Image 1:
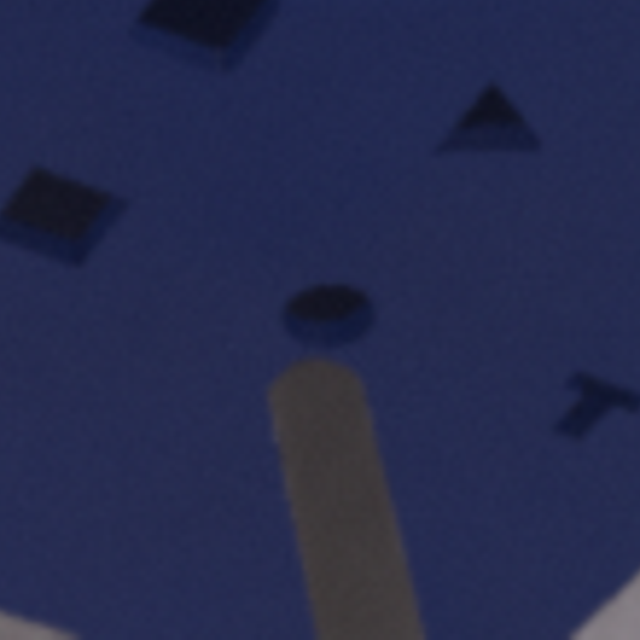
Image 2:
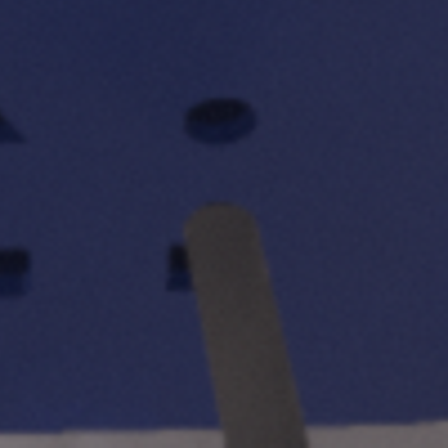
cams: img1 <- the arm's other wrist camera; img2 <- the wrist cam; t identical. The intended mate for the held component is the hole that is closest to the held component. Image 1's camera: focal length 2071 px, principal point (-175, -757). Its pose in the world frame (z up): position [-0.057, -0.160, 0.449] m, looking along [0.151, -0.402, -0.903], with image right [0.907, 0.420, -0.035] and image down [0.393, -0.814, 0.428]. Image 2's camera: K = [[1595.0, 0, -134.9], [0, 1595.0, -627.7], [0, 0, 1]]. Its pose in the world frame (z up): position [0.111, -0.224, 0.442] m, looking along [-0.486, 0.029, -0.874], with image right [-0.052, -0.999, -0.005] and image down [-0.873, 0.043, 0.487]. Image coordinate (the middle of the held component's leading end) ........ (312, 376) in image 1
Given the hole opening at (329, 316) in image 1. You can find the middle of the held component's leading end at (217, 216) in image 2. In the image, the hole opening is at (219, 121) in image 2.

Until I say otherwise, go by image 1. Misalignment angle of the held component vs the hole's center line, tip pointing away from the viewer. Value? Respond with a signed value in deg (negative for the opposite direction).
-2
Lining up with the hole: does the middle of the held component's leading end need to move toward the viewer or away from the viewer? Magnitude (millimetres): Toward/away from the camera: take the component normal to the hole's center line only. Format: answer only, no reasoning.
2.4 mm away
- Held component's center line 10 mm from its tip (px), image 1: (355, 568)
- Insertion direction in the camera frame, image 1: [0.04, -0.43, 0.90]
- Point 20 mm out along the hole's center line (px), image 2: (283, 424)
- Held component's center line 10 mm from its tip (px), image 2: (249, 363)
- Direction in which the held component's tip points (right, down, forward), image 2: [0.00, -0.45, 0.89]
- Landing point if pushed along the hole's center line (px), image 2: (204, 146)
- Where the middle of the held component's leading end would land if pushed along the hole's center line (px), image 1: (295, 290)
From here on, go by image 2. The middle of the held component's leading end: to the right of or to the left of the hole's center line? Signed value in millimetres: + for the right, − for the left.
-1.4
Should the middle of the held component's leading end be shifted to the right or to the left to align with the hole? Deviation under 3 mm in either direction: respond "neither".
neither
